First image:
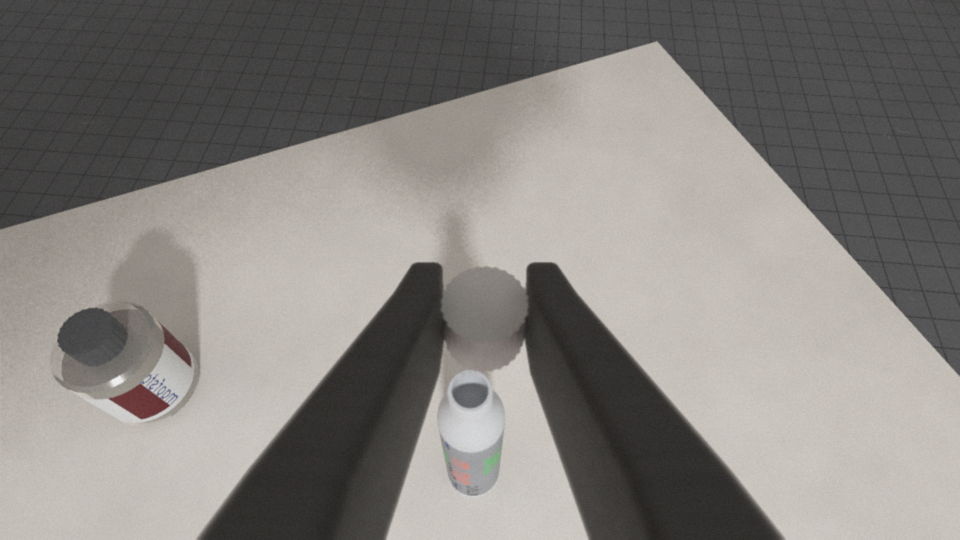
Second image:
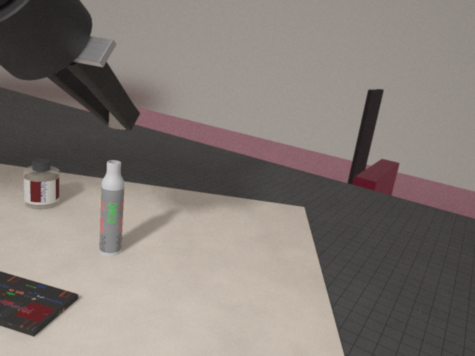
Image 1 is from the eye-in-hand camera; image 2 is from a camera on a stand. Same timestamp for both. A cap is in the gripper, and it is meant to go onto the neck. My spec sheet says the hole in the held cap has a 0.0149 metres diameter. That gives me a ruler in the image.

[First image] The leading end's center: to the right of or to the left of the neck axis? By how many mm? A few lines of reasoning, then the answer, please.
Leading end at (484, 334), neck at (470, 390)
Gap along the axis ≈ 38.1 mm
Pushed straight on, it lands at (483, 388)
Its miss has a component of 13.4 px right
Scale that way ≈ 3.25 px/mm
Offset = 13.4 / 3.25 = 4.1 mm
Answer: 4.1 mm right

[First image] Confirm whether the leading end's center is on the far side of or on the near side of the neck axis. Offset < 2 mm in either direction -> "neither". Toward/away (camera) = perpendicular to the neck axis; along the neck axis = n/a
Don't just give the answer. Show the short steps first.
The first image: leading end at (484, 334), neck at (470, 390)
The second image: leading end at (119, 127), neck at (114, 162)
Let g be the gap along the axis, d the offset away from the first image's camera, and s the offset to the right in the first image
s ≈ 4.1 mm
In the first image it looks 13.6 mm out along the axis: 0.35 g + 0.94 d - 0.03 s = 13.6
In the second image it looks 35.8 mm out along the axis: 0.96 g + 0.22 d - 0.19 s = 35.8
Solving: g = 38.0 mm, d = 0.5 mm
Answer: neither
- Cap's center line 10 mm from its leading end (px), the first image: (484, 316)
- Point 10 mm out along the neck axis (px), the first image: (469, 378)
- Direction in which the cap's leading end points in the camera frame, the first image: [0.00, 0.53, 0.85]
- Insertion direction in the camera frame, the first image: [0.00, 0.53, 0.85]
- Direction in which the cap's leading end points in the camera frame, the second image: [-0.13, 0.95, 0.30]
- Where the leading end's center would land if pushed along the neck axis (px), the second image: (117, 162)
